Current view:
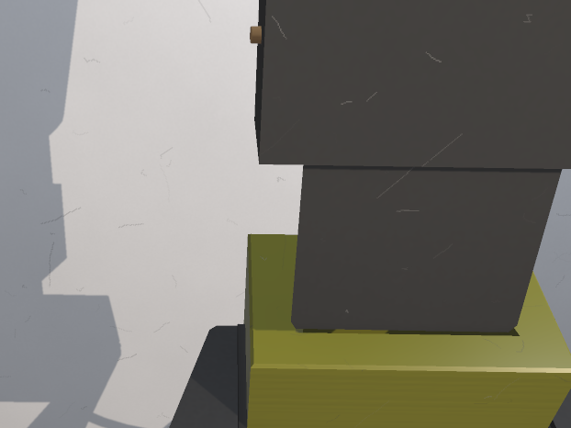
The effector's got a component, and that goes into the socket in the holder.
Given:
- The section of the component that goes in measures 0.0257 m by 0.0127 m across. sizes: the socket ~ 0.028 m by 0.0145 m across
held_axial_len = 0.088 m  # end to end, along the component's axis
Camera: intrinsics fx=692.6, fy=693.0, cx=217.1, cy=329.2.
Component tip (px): (391, 303)
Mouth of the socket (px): (397, 294)
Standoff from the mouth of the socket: 3.7 mm
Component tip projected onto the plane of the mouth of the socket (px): (386, 324)
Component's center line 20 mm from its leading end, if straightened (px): (427, 161)
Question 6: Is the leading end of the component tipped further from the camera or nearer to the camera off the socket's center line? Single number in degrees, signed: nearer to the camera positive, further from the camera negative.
13
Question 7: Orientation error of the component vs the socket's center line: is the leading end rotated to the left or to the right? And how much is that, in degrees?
Right, 4°
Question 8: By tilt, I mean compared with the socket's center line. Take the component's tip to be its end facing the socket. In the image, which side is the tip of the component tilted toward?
Right
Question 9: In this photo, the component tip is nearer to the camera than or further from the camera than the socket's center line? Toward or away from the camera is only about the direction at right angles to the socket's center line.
Nearer
